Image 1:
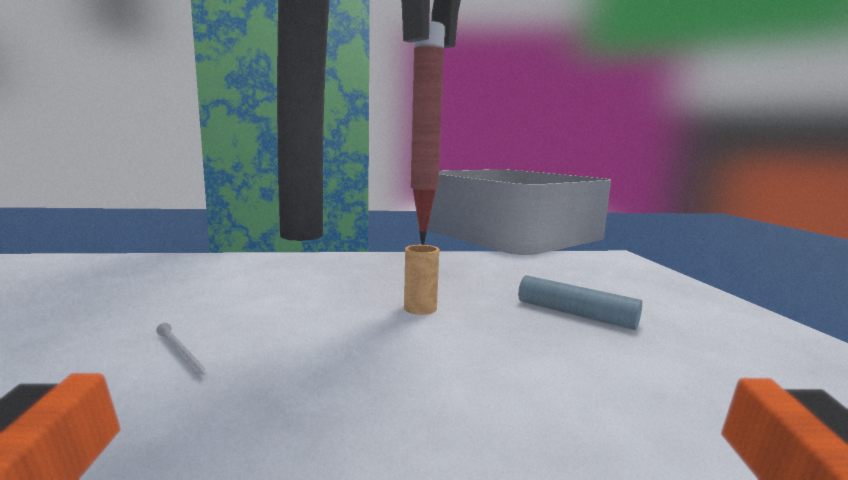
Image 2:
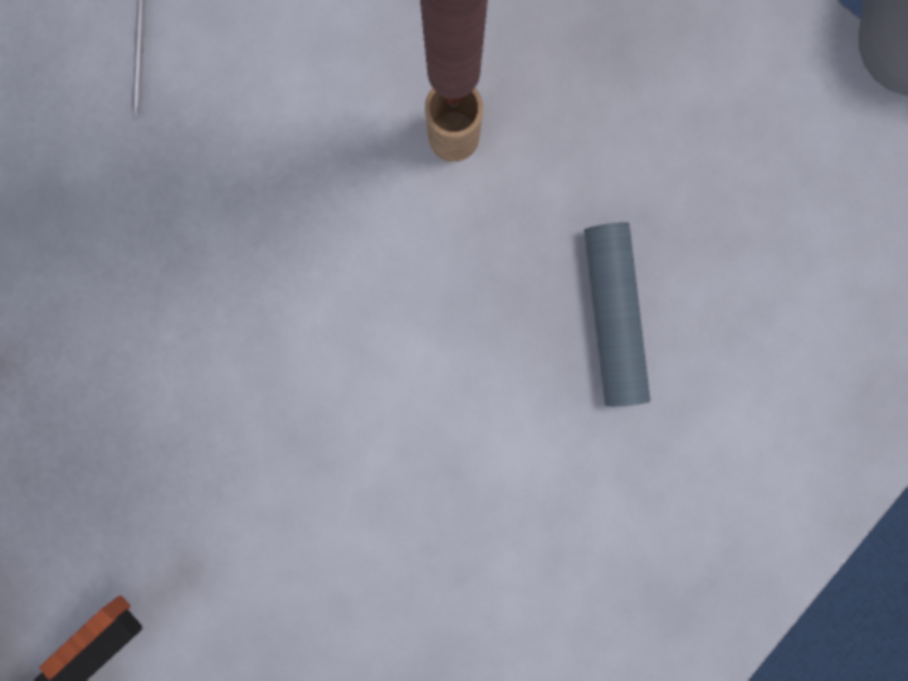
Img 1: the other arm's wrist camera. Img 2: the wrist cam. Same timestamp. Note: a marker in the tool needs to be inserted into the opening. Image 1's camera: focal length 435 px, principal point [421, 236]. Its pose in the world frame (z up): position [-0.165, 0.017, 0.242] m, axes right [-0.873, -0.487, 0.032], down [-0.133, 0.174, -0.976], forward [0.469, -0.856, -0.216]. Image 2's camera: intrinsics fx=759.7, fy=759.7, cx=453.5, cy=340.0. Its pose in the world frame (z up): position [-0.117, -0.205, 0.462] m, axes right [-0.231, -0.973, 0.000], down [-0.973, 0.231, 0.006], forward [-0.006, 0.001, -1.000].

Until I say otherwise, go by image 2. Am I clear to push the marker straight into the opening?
Yes. It's lined up and straight, so push it straight in.
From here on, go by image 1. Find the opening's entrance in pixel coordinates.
[422, 248]
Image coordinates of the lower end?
[422, 244]
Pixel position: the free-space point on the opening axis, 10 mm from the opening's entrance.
[422, 233]
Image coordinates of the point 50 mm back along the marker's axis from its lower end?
[425, 167]
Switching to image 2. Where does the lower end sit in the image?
[453, 106]
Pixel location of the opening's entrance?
[453, 107]
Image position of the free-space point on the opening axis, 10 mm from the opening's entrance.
[453, 99]
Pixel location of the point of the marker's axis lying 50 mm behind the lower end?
[453, 57]
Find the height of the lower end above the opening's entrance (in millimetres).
3 mm
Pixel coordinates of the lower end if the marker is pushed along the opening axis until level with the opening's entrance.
[453, 108]
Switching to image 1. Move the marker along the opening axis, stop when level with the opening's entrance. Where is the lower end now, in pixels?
[422, 248]
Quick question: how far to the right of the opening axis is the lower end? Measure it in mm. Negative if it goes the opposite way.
0
